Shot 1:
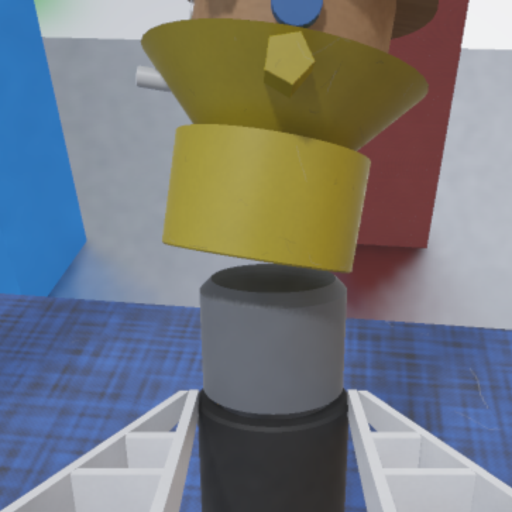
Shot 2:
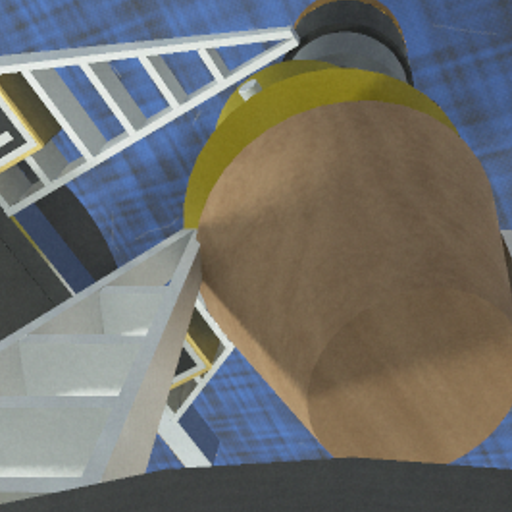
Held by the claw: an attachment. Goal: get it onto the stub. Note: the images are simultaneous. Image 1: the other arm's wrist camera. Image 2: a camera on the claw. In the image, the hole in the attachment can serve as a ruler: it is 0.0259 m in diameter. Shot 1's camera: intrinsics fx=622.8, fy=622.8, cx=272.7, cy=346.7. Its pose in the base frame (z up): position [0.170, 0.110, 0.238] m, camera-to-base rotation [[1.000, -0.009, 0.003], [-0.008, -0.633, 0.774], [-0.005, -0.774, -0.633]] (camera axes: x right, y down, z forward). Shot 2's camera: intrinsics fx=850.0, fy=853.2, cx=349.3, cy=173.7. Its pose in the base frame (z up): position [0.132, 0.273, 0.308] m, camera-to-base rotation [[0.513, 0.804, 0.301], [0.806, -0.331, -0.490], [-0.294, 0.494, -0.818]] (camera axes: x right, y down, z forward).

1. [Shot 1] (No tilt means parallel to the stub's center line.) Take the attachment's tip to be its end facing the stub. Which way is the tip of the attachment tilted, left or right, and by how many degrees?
Left, 9 degrees
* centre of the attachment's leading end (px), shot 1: [257, 257]
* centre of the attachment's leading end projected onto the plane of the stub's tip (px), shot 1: [257, 287]
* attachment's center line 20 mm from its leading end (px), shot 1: [276, 127]
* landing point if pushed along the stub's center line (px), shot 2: [301, 133]
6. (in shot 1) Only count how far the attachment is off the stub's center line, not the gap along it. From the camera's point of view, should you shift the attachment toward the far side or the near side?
The far side
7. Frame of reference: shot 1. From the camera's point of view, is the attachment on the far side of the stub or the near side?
The near side
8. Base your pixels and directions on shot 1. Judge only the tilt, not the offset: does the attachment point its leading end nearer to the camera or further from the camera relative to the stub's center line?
nearer
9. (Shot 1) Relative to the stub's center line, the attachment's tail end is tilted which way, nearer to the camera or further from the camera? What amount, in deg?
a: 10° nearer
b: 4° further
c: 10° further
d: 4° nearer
c
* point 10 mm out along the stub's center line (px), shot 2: [343, 143]
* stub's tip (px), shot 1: [273, 276]
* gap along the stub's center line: 4.8 mm
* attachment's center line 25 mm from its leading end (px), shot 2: [329, 202]
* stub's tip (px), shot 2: [343, 125]
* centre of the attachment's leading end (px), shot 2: [300, 142]
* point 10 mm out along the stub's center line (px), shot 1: [273, 218]
